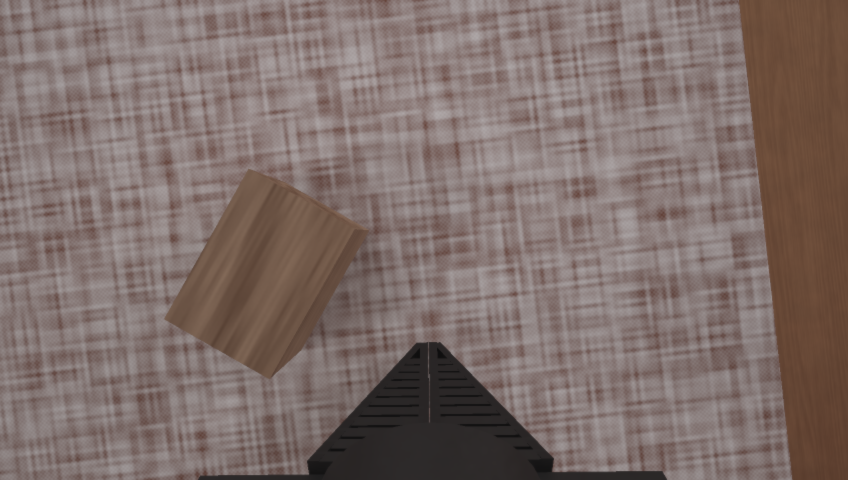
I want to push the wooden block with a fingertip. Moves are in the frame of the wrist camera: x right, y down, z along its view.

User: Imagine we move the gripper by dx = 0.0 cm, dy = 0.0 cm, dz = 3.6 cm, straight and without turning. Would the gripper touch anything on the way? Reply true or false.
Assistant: true
